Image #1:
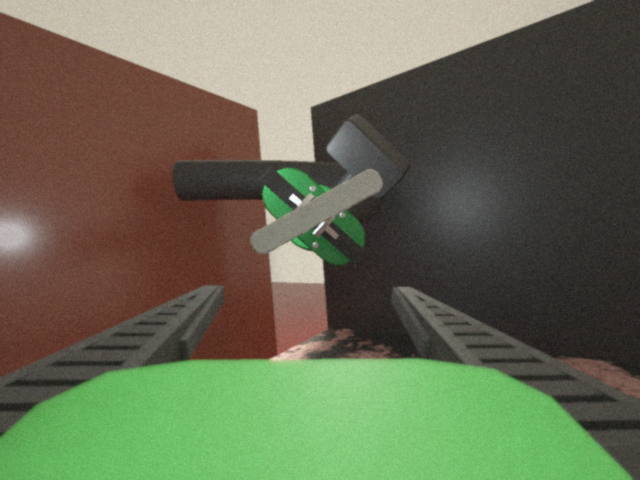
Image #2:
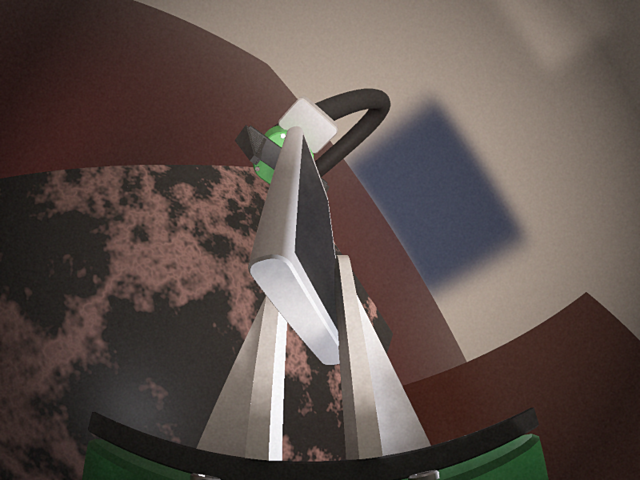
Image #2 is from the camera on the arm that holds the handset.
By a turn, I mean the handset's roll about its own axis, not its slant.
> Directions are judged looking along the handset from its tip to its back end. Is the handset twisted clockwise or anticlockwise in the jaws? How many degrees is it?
19.3 degrees clockwise
